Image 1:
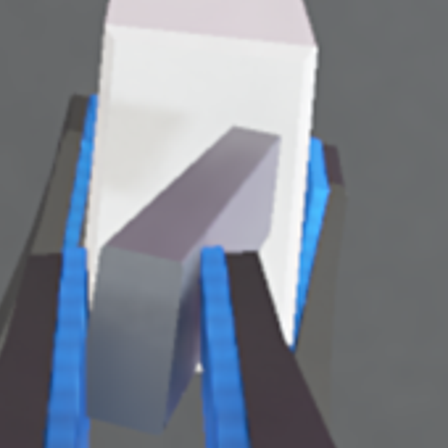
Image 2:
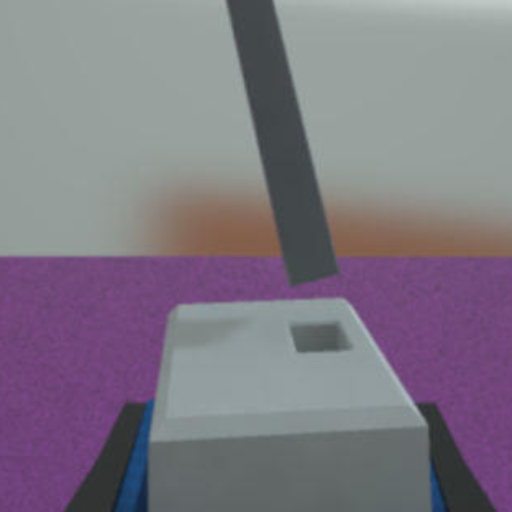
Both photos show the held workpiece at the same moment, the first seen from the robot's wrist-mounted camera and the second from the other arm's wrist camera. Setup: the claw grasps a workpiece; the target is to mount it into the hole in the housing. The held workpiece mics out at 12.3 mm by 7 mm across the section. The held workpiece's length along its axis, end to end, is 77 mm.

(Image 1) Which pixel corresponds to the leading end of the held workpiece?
(251,178)
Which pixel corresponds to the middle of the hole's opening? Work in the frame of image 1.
(245,188)
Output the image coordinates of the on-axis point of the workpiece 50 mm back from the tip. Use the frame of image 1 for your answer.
(187,262)
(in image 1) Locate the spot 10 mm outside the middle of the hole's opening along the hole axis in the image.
(249,222)
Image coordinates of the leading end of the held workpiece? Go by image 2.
(313,280)
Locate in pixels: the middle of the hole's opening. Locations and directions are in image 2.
(318,335)
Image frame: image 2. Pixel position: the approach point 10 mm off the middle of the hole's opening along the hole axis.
(316,260)
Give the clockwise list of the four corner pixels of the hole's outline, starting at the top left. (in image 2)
(287,323), (336,321), (352,349), (297,352)
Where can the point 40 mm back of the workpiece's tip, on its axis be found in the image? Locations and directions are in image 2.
(254,24)
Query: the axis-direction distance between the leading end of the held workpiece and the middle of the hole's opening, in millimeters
6.4 mm
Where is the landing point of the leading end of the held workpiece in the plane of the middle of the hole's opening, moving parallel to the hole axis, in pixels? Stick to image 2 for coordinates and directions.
(314,326)
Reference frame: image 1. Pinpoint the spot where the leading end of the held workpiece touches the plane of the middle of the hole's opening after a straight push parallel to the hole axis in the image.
(248,158)
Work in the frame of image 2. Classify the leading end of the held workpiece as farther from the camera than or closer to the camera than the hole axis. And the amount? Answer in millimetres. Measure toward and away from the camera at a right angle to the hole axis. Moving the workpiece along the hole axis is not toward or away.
farther, 4.2 mm
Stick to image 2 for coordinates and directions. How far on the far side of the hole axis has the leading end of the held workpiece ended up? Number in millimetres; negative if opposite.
4.2
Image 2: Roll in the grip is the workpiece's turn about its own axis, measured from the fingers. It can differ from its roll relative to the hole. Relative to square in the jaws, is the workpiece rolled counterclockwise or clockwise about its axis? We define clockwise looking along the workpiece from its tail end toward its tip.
clockwise
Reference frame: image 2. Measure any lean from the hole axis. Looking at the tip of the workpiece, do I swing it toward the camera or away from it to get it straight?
Away
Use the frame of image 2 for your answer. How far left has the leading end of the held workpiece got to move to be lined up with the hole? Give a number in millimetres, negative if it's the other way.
-0.5
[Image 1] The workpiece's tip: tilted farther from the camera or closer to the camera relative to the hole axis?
farther
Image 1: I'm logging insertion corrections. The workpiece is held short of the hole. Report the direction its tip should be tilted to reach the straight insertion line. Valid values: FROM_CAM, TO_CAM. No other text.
TO_CAM
